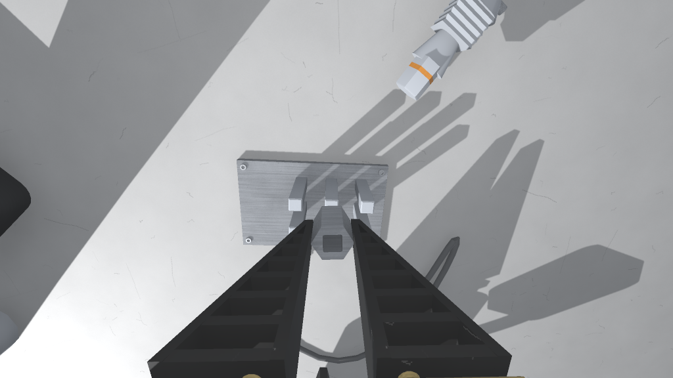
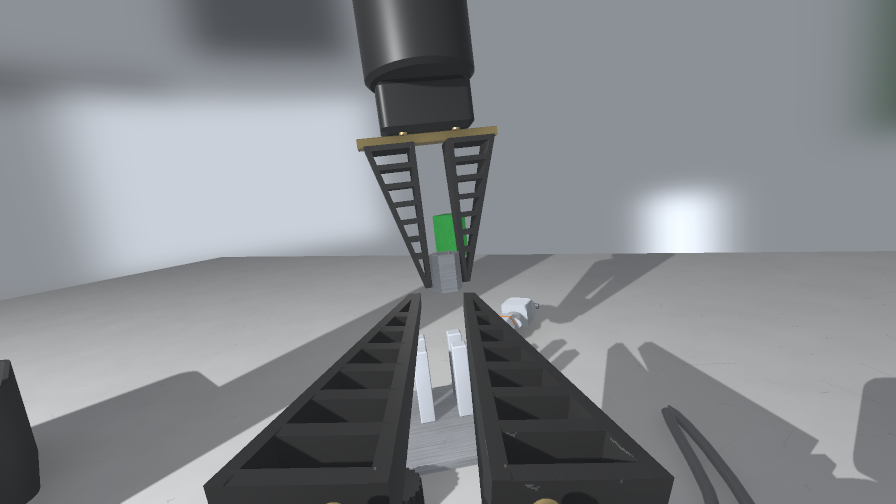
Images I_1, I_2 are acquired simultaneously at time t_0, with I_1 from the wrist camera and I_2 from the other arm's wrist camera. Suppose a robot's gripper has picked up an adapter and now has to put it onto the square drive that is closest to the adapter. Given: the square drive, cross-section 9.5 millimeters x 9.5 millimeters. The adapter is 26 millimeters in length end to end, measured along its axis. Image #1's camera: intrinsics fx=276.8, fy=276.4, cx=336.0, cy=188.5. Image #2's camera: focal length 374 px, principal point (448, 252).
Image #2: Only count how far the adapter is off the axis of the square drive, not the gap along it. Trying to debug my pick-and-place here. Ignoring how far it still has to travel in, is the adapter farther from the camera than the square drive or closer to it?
Farther
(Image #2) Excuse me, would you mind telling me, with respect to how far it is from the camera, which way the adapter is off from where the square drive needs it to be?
Too far from the camera
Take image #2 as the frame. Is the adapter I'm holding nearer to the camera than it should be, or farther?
It's farther than it should be.
